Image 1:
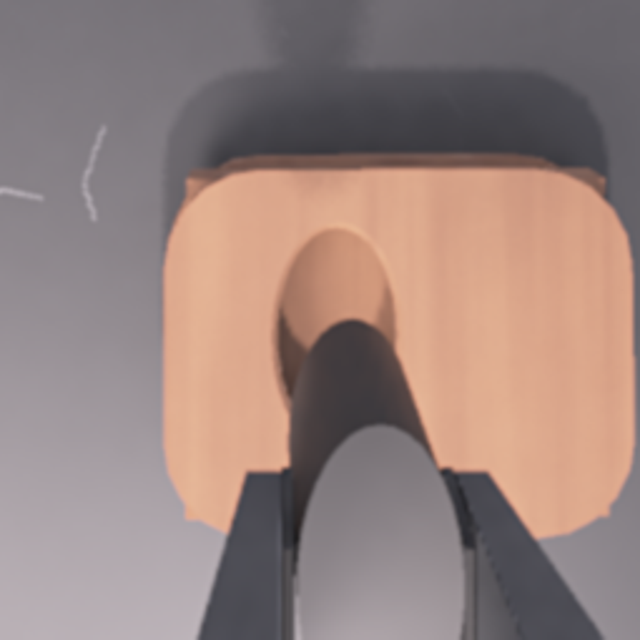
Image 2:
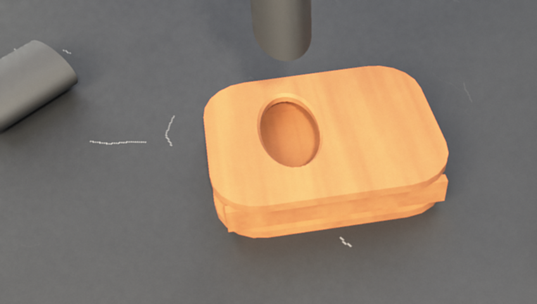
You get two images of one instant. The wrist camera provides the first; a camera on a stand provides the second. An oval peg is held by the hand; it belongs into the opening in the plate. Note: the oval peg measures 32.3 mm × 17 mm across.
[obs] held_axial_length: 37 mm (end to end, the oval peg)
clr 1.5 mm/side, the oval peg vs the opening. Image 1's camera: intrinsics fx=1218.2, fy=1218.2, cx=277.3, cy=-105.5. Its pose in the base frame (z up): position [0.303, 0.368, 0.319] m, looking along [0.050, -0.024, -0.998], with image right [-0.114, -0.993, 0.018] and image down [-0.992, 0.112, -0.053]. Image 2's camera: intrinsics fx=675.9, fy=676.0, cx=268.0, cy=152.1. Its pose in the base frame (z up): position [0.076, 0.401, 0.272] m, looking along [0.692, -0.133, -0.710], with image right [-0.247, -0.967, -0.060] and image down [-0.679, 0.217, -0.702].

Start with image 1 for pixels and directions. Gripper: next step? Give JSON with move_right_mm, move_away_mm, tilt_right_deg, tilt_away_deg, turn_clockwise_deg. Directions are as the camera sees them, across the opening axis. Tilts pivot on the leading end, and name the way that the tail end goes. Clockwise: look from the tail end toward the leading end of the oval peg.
{"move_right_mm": 1.1, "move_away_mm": -0.8, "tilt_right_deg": 0, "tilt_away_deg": 0, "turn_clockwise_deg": 0}
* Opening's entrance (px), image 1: (337, 336)
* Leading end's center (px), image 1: (352, 442)
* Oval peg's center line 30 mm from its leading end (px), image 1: (374, 554)
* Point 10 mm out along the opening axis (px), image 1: (342, 356)
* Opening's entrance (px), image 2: (289, 128)
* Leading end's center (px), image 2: (281, 28)
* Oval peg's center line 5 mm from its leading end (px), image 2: (280, 13)
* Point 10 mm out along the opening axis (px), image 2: (288, 106)
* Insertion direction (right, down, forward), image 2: [0.06, 0.70, 0.71]
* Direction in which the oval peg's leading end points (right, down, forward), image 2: [0.06, 0.70, 0.71]
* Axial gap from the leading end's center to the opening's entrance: 0.0418 m
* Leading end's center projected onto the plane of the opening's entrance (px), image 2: (287, 130)
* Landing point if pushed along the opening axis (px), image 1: (332, 342)
